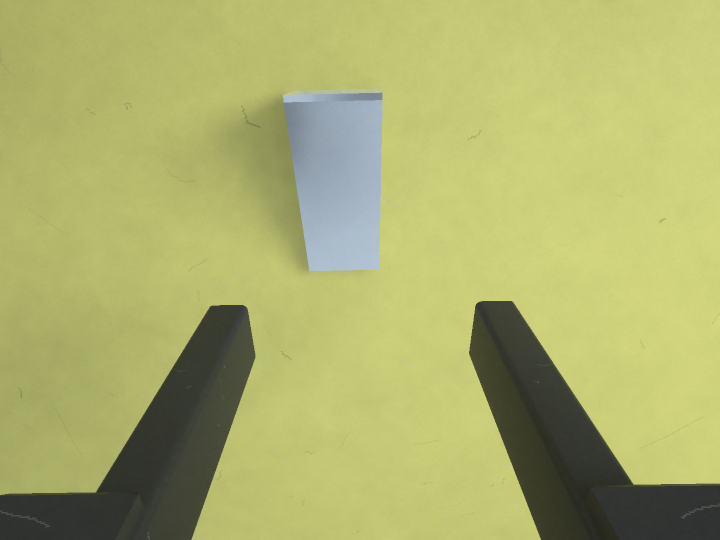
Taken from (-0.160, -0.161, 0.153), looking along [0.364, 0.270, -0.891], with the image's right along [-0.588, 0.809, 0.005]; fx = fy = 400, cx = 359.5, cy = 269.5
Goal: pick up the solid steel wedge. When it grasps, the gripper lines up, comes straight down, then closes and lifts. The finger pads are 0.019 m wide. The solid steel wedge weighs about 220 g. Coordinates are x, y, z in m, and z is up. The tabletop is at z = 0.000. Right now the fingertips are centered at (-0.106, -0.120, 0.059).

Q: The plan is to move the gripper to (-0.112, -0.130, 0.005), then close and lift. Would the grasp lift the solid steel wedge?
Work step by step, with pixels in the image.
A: Open fingertips: (270, 231) and (430, 228)
Their height above the table: 0.005 m
Way in: clear.
The fingers overlap it by 0.007 m from their tips.
Width at the pads: 0.029 m
Once gripped, the pads press on it head-on.
Weight: about 220 g
Center of mass: (339, 168), 0.024 m horizontally from the middle of where it's gripped
The pads can hold that.
Answer: Yes.

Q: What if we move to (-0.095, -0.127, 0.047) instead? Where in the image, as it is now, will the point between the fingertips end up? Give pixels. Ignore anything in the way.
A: (324, 323)

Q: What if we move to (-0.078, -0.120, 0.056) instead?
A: (309, 386)

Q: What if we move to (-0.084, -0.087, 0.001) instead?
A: (392, 324)

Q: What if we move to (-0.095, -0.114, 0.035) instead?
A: (355, 322)

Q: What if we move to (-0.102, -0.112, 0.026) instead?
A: (372, 296)

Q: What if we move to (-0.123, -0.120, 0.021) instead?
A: (388, 237)

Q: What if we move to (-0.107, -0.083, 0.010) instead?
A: (433, 303)

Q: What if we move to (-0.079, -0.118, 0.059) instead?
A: (316, 391)
